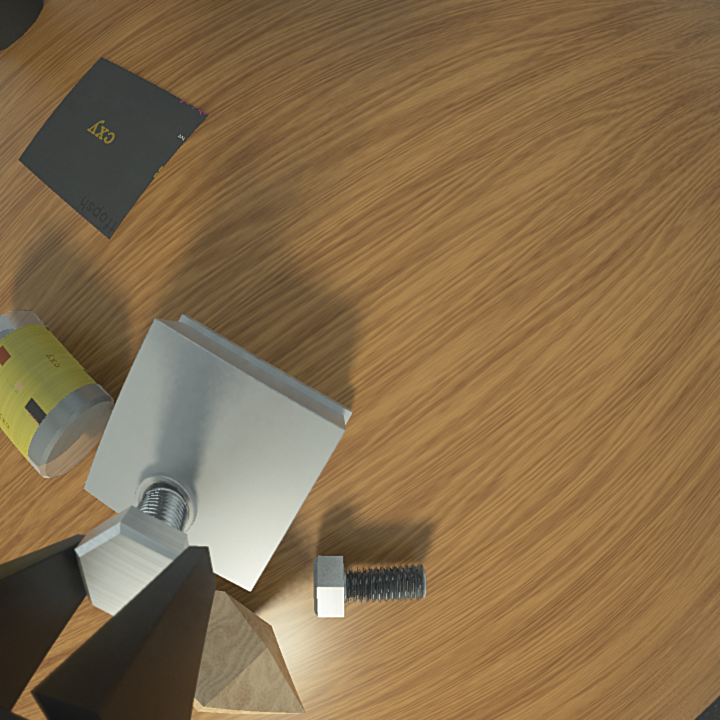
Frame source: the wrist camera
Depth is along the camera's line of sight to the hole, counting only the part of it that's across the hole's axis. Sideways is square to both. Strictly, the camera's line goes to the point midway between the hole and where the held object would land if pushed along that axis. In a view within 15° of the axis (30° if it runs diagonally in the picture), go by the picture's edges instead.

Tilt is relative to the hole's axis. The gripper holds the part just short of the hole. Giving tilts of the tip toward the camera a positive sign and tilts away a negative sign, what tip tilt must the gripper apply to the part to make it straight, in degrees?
+9°
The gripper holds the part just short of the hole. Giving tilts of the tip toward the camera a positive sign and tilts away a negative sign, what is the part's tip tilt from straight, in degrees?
-9°
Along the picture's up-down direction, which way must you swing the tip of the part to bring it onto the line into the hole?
Downward
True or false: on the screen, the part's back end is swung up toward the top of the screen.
False
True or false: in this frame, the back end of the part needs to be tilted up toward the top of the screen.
True
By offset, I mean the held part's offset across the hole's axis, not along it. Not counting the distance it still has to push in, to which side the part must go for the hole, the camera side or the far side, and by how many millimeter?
To the far side, 4.7 mm.
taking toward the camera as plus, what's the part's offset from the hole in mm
+4.7 mm
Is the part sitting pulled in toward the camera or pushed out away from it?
Pulled in toward the camera, 4.7 mm.
